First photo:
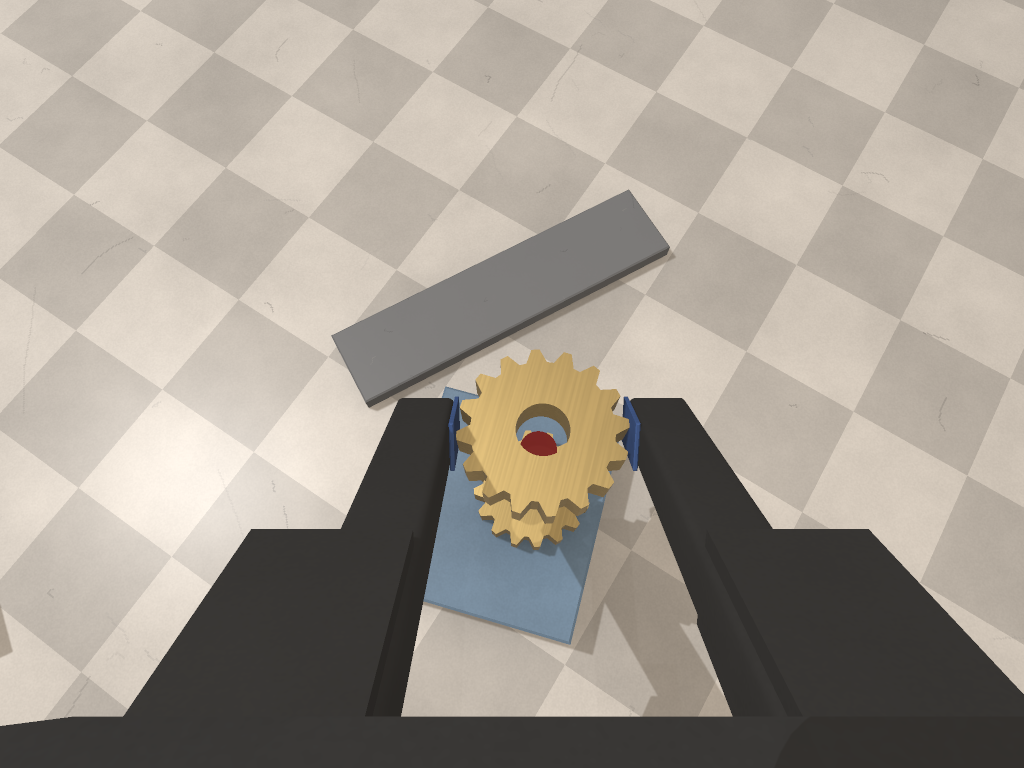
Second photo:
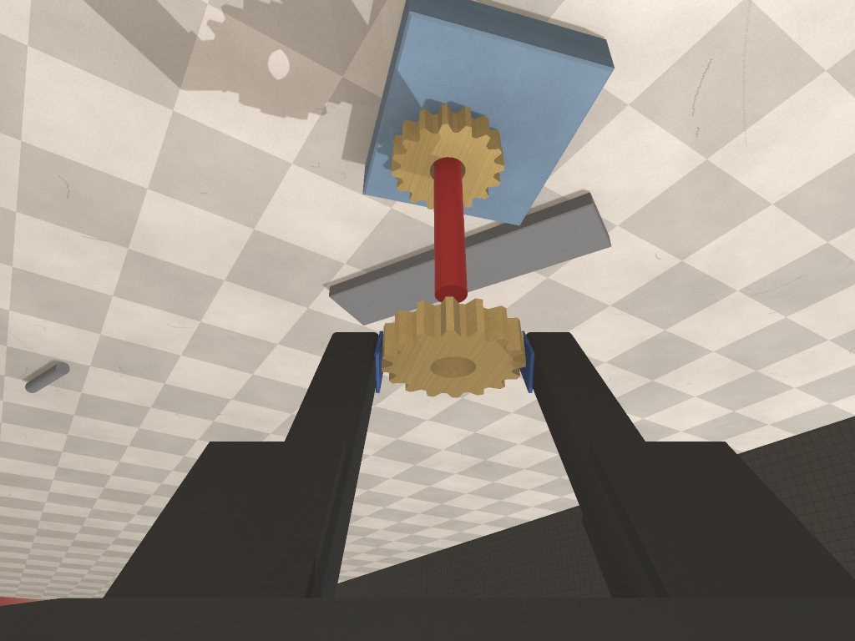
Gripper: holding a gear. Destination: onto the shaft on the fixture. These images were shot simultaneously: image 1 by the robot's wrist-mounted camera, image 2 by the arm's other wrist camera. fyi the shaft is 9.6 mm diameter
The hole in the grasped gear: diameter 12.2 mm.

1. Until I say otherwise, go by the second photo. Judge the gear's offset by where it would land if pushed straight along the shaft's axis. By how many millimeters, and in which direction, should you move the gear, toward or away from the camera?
1.8 mm away from the camera
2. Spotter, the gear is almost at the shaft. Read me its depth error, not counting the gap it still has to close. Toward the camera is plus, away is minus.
+1.8 mm
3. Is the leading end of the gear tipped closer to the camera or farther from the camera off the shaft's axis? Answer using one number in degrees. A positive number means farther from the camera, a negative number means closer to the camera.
-1
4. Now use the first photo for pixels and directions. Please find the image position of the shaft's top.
[538, 449]
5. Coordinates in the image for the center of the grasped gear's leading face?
[541, 441]
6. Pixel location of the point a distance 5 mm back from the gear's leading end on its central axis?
[542, 435]
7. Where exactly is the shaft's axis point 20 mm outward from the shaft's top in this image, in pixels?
[541, 428]
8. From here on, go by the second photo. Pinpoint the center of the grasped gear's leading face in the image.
[452, 336]
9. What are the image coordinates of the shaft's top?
[451, 294]
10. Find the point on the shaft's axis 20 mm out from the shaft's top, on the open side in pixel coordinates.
[452, 354]
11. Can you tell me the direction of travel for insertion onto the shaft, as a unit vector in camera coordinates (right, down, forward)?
[0.00, -0.84, 0.54]
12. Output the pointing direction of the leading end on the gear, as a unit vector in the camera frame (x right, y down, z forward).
[0.00, -0.85, 0.52]
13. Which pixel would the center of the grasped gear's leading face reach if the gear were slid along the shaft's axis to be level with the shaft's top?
[451, 291]
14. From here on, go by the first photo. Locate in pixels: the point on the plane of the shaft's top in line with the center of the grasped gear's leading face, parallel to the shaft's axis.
[538, 456]
